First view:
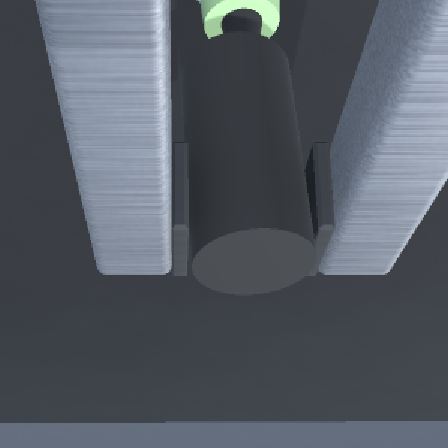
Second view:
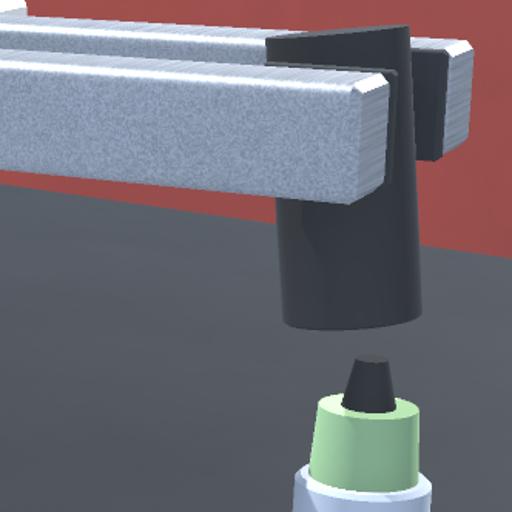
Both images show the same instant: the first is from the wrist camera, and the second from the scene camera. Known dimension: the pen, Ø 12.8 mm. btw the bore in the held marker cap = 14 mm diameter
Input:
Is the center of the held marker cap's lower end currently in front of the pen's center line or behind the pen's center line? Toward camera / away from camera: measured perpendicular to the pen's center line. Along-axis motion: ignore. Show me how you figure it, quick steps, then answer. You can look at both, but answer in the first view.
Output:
The first view: leading end at (234, 73), pen at (244, 54)
The second view: leading end at (352, 318), pen at (372, 358)
Let g be the gap along the axis, d the offset away from the first view's camera, and s the offset to the right in the first view
s ≈ -1.7 mm
In the first view it looks 2.4 mm out along the axis: 0.78 g + 0.62 d + 0.01 s = 2.4
In the second view it looks -2.6 mm across the axis (right is positive): 0.98 d + 0.18 s = -2.6
Solving: g = 5.0 mm, d = -2.3 mm
Answer: In front
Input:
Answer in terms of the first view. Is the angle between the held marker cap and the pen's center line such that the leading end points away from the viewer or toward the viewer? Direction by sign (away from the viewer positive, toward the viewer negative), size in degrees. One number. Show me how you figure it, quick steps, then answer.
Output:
If it were straight, the held marker cap would be seen about 53° from end-on
It's seen about 45° from end-on
Its tail end leans 53 - 45 = 8° toward the viewer, so its leading end points away from the viewer
Answer: 8
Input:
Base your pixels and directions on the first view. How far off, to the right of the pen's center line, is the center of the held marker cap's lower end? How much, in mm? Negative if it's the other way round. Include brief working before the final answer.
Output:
Leading end at (234, 73), pen at (244, 54)
Gap along the axis ≈ 5.0 mm
Pushed straight on, it lands at (231, 45)
Its miss has a component of 11.6 px to the left
Scale that way ≈ 6.74 px/mm
Offset = 11.6 / 6.74 = 1.7 mm
Answer: -1.7
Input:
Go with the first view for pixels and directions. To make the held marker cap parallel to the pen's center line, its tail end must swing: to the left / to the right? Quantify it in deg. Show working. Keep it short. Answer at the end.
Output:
Leading end at (234, 73)
30 mm back along its center line: (252, 246)
If it were straight, that would be at (249, 260)
The difference has a component of 4.1 px to the right
At about 7.65 px/mm, that's 4.1 / 7.65 = 0.5 mm
Its tail end leans asin(0.5 / 30) = 1° that way, so its leading end points to the left
Answer: Left, 1 degree
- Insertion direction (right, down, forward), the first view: [-0.04, -0.95, 0.32]
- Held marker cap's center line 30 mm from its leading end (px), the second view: (338, 56)
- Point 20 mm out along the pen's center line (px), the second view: (385, 188)
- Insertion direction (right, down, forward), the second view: [-0.01, 0.97, 0.26]
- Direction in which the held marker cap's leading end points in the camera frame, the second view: [0.10, 0.98, 0.19]
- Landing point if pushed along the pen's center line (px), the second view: (349, 359)
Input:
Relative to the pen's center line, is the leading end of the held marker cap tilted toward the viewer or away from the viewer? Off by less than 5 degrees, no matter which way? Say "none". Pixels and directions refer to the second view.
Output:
none
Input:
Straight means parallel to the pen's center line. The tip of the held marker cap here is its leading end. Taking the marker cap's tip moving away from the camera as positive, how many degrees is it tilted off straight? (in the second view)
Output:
-2°
